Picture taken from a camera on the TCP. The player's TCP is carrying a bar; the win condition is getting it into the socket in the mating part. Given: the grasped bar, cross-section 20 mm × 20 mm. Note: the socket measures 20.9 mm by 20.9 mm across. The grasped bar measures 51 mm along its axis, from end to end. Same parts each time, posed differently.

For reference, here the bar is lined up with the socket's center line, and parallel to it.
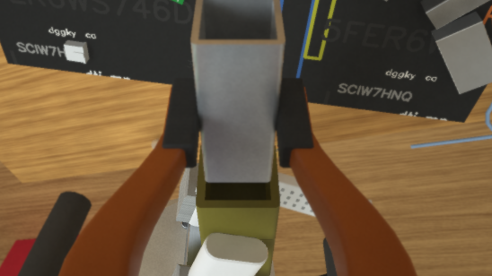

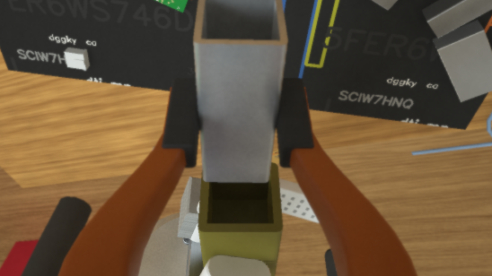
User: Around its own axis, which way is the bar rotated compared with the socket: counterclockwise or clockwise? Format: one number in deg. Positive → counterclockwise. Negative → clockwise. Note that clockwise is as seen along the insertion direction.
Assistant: 0
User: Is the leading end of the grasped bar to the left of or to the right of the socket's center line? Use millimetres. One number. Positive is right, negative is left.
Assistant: -1.3
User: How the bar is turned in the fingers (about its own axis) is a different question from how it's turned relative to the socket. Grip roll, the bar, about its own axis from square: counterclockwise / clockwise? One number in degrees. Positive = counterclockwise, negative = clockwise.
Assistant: 0
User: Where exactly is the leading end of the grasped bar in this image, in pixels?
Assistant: (236, 155)
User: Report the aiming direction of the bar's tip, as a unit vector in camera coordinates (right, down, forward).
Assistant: [-0.02, 0.70, 0.72]

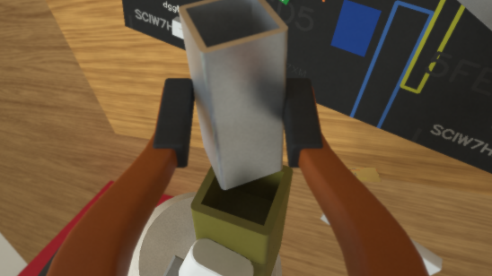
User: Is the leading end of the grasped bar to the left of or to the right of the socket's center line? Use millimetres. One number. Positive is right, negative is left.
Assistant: -0.7
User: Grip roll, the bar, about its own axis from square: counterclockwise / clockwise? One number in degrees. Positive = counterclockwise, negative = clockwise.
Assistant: 21
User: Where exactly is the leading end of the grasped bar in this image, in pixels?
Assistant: (241, 155)
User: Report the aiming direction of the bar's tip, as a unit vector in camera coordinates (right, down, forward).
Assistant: [0.06, 0.70, 0.72]

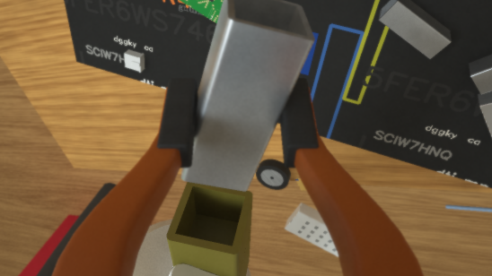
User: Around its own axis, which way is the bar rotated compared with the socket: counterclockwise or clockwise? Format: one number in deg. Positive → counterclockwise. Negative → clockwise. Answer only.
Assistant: 14
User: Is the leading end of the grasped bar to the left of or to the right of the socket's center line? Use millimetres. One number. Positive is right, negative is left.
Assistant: 2.4
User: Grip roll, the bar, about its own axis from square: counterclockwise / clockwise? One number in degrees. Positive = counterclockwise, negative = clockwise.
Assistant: 2
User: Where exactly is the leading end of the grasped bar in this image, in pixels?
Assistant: (215, 161)
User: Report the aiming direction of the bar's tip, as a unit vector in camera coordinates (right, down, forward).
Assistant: [-0.28, 0.77, 0.58]

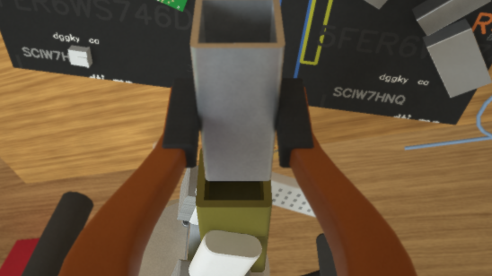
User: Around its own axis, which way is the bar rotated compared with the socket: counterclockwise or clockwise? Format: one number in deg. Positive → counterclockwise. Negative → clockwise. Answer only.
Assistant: 0
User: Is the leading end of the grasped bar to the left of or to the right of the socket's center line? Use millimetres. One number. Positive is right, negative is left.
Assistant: 1.4
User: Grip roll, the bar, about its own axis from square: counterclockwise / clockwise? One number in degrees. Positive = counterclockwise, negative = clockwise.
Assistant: 0
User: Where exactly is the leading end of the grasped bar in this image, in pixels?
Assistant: (238, 154)
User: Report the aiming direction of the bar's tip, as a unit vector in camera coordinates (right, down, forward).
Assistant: [0.00, 0.68, 0.74]

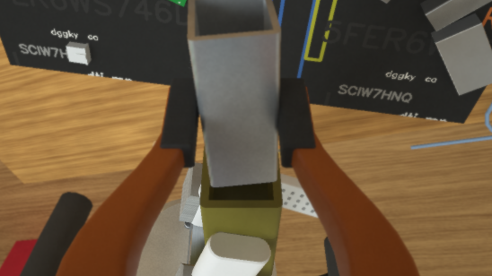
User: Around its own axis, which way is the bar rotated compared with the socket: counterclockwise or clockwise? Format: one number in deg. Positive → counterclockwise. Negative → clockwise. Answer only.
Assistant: 5
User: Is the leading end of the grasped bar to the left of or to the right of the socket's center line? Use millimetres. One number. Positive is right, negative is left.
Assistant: 0.1
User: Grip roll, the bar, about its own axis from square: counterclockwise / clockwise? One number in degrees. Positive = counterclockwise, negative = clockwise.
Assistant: 5
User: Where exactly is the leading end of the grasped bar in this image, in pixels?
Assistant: (241, 158)
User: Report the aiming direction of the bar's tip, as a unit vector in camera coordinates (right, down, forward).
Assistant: [0.05, 0.74, 0.68]

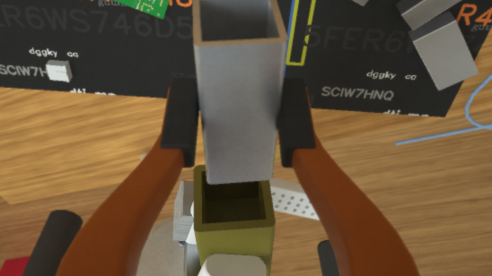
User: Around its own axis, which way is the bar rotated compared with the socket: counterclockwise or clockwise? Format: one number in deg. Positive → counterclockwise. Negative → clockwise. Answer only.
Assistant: 1
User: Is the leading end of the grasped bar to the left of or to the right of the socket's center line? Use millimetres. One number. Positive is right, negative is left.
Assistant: 2.2
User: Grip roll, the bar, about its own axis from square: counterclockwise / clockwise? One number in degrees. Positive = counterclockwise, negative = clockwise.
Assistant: 5
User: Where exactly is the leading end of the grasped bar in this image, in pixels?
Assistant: (237, 155)
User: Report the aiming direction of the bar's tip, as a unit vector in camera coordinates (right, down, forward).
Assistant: [0.00, 0.70, 0.72]

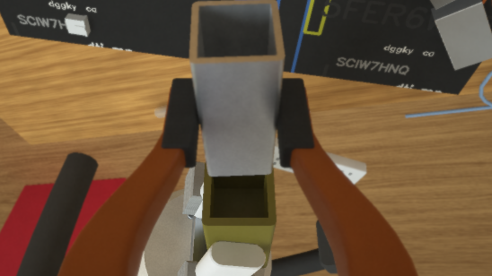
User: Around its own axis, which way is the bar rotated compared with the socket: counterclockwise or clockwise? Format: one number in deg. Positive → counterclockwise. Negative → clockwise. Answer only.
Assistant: 2
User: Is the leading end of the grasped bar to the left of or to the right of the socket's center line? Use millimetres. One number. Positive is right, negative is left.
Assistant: -0.1
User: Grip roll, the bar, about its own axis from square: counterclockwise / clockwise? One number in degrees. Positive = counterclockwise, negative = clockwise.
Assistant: 2
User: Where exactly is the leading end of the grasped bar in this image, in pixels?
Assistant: (239, 147)
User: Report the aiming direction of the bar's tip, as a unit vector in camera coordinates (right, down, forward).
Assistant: [0.02, 0.59, 0.81]
